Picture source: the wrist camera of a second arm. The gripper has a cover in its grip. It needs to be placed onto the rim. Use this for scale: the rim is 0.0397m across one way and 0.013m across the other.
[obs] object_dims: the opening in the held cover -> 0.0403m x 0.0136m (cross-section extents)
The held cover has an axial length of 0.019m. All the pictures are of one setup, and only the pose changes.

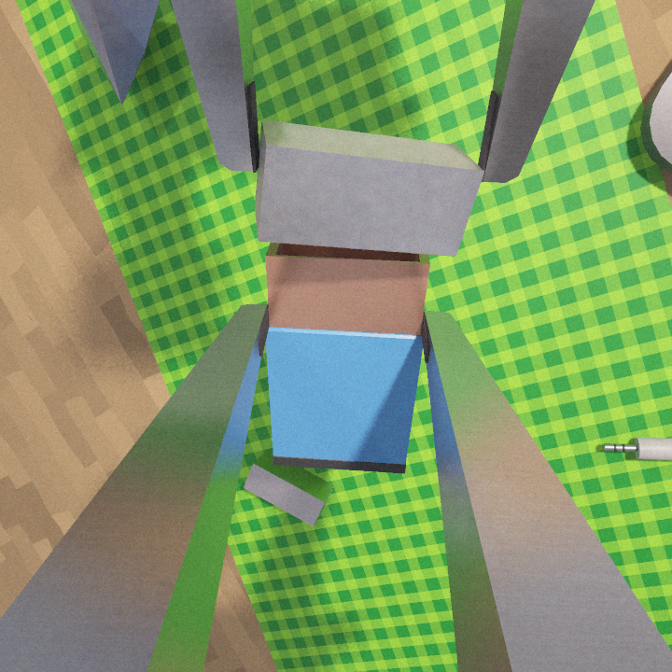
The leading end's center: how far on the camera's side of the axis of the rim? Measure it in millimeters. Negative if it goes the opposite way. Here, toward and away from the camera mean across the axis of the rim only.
11.6

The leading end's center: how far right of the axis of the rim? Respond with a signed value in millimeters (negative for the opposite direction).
1.1

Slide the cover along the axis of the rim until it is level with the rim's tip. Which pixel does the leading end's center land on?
(352, 270)

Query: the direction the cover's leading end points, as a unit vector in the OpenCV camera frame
[-0.17, 0.80, 0.58]

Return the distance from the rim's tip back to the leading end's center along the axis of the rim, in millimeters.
9.5 mm

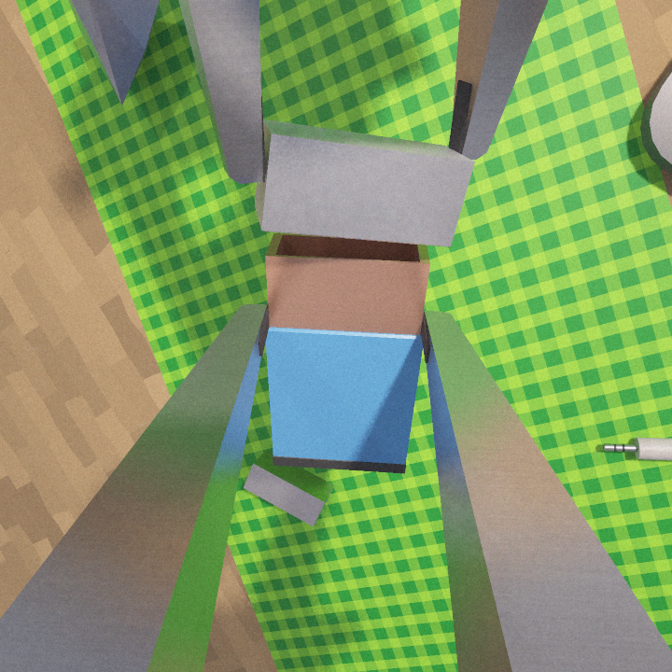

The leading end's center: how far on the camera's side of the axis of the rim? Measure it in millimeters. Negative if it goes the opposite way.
6.9

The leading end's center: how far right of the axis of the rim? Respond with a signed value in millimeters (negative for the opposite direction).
0.5

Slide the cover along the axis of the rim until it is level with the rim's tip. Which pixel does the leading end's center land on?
(350, 260)

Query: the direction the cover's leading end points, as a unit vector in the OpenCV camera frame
[-0.17, 0.86, 0.48]

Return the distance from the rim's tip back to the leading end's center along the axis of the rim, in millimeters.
8.6 mm

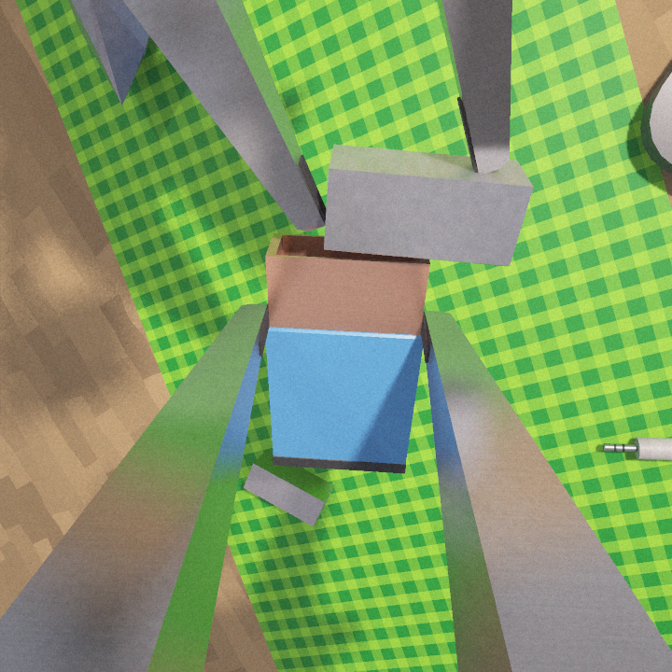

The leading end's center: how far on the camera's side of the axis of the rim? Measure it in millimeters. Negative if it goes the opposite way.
0.6

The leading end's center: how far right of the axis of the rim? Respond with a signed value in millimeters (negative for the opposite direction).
16.0

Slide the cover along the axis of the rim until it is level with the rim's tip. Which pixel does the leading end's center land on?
(413, 253)

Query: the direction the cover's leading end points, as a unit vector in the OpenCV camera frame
[-0.07, 0.80, 0.60]

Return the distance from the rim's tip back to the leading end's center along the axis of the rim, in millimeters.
2.9 mm
